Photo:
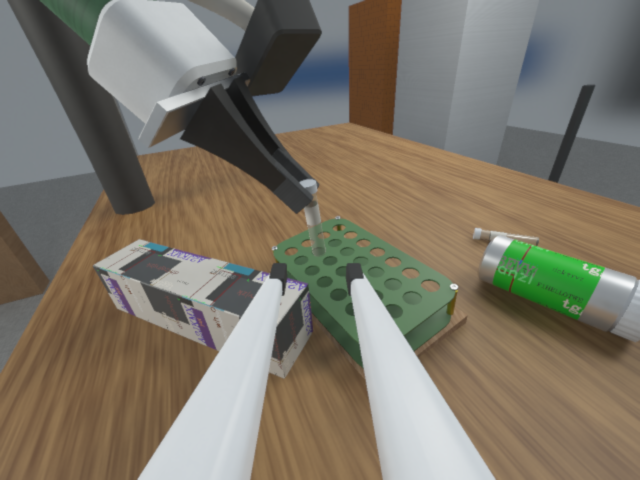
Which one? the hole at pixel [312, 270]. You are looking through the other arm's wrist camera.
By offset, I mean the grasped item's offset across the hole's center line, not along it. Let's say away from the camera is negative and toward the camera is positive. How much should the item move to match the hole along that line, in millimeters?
-9.5 mm
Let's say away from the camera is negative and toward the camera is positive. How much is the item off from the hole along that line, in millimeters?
+9.5 mm
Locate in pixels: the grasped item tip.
(319, 253)
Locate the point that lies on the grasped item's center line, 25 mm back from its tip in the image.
(314, 224)
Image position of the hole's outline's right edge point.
(319, 268)
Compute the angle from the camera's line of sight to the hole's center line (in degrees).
50.3
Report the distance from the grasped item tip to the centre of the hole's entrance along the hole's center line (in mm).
22.6
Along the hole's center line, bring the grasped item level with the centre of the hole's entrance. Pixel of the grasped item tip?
(323, 276)
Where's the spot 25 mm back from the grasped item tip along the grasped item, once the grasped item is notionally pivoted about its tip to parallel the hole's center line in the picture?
(314, 224)
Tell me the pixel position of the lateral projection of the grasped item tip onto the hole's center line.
(307, 247)
